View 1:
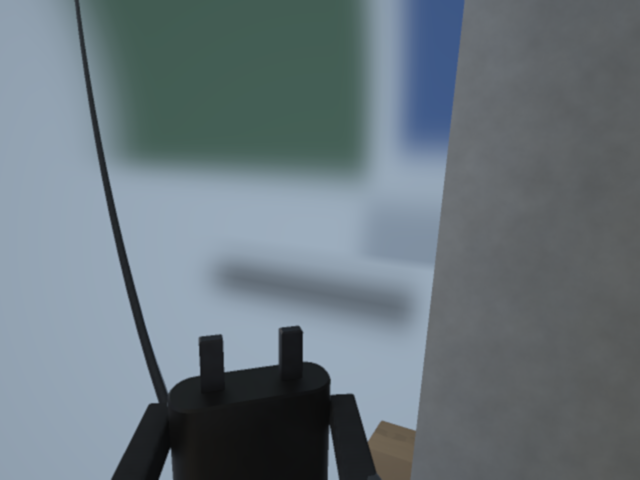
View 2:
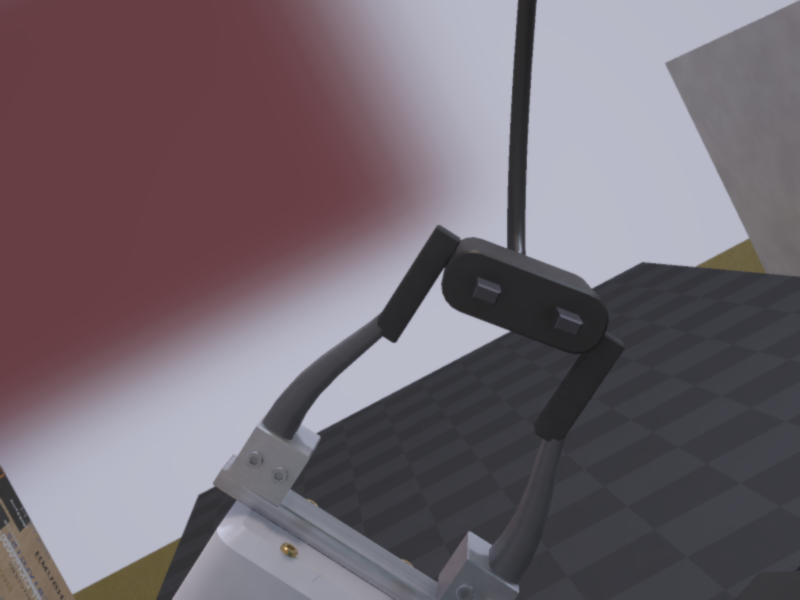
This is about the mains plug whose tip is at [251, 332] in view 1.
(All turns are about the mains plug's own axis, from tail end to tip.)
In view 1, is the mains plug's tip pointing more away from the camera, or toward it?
Toward

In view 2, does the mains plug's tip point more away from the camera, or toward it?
Toward

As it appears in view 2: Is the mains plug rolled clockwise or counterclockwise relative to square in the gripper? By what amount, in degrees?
Counterclockwise, 12°
